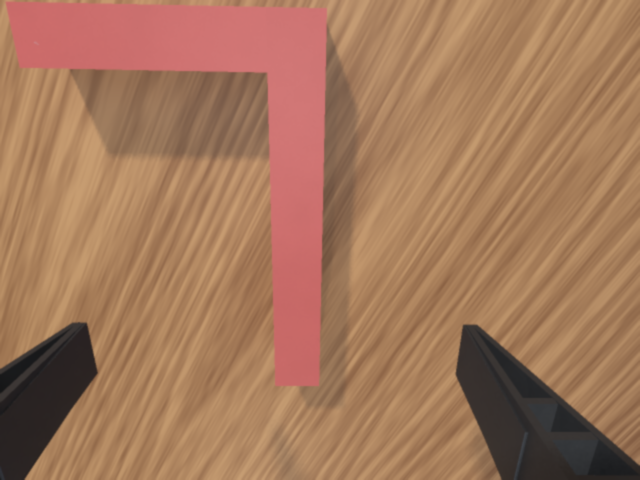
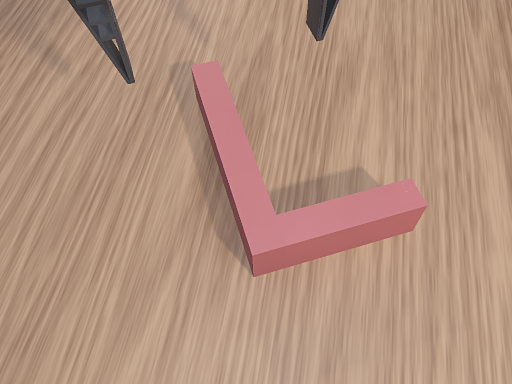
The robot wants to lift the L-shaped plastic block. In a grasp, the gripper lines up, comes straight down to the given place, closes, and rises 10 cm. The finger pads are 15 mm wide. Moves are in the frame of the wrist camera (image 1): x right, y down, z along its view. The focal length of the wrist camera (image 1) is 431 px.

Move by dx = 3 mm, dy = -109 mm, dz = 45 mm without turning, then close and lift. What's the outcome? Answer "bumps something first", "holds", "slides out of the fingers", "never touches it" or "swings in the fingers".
bumps something first

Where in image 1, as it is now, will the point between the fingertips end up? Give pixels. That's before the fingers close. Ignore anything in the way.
[297, 14]

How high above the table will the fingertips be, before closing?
10 mm
